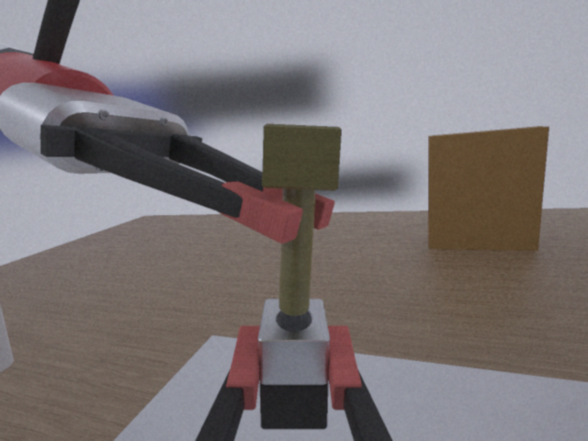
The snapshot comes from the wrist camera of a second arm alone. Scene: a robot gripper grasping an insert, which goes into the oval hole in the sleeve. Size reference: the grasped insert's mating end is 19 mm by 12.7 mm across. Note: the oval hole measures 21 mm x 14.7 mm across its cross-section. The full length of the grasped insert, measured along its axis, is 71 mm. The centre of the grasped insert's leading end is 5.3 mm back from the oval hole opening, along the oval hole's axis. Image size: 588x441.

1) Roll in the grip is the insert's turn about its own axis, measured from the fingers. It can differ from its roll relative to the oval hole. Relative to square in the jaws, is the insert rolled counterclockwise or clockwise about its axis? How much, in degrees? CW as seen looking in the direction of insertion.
32° counterclockwise
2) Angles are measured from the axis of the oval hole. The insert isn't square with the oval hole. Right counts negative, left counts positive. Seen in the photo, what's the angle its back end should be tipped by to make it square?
2°
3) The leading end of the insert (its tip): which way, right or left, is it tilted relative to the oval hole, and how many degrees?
Left, 2°
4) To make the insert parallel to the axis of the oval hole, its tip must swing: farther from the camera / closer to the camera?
Farther
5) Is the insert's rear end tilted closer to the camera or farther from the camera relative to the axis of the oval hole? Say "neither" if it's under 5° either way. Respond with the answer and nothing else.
neither
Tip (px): [293, 305]
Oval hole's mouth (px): [293, 317]
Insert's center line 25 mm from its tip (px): [296, 246]
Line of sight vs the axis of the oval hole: 60°
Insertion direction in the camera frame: [0.00, 0.97, 0.23]
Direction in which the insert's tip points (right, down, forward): [-0.04, 0.98, 0.17]
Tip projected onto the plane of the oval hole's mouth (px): [293, 316]
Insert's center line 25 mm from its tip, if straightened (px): [293, 247]
